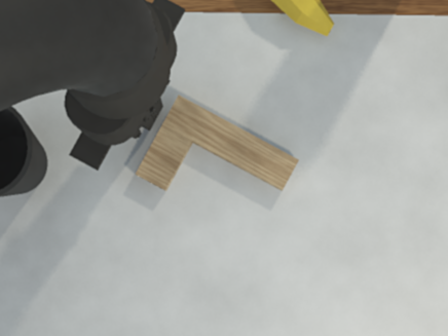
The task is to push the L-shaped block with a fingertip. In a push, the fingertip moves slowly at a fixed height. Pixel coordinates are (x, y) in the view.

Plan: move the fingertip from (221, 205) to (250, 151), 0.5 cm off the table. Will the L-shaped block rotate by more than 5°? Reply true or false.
true
